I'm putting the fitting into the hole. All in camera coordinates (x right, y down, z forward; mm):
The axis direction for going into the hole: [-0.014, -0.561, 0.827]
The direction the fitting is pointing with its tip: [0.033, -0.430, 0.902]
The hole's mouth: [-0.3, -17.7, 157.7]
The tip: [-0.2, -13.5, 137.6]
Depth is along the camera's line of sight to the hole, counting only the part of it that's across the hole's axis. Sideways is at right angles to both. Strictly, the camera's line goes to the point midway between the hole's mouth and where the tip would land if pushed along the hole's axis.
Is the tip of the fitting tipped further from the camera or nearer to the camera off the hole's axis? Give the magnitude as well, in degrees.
further, 9°
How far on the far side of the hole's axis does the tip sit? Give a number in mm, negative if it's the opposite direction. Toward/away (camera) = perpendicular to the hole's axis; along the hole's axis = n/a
-7.7
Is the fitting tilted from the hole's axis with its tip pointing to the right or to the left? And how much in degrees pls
right, 2°
